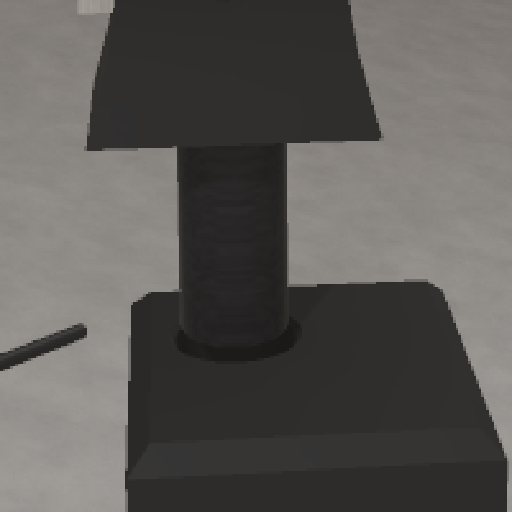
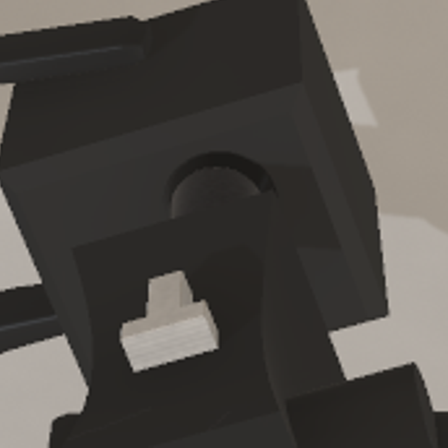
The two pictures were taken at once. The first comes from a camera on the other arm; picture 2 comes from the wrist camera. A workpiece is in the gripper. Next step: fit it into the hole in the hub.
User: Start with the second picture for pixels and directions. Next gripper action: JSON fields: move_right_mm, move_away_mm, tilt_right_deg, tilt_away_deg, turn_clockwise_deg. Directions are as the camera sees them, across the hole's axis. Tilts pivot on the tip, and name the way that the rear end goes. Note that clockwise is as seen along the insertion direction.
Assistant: {"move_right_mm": 0.3, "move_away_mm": 0.0, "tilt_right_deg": 0, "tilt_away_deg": 0, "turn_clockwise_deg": 0}
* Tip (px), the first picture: (234, 325)
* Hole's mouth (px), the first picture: (235, 333)
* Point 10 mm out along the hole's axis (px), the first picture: (233, 226)
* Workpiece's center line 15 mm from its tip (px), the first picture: (231, 164)
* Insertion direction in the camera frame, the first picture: [0.01, 0.99, 0.16]
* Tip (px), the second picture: (217, 205)
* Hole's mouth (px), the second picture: (220, 200)
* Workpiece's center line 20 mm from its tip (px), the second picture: (214, 325)
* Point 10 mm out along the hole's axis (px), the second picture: (219, 257)
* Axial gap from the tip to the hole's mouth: 0.9 mm
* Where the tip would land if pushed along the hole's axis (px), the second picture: (217, 200)
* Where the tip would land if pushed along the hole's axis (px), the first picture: (235, 335)
